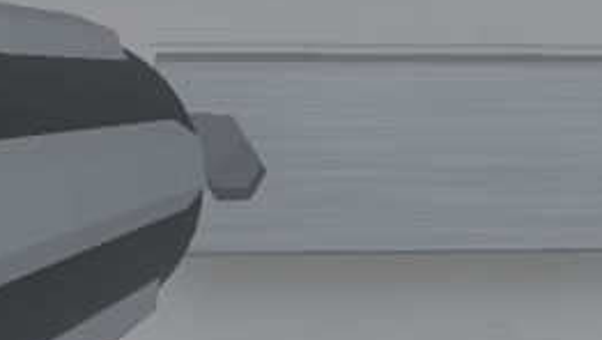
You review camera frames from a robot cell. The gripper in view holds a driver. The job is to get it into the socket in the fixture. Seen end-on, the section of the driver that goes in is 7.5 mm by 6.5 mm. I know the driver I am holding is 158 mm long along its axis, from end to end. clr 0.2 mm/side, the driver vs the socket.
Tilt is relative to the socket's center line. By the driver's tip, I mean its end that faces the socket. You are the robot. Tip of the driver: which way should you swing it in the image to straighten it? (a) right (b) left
b

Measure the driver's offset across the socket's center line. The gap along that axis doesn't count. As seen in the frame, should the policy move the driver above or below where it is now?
Below

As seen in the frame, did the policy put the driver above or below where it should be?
Above

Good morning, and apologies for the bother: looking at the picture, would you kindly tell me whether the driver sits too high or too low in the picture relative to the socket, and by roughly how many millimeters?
Too high, by 4.2 mm

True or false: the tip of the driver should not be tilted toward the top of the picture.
False

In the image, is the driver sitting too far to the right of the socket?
No
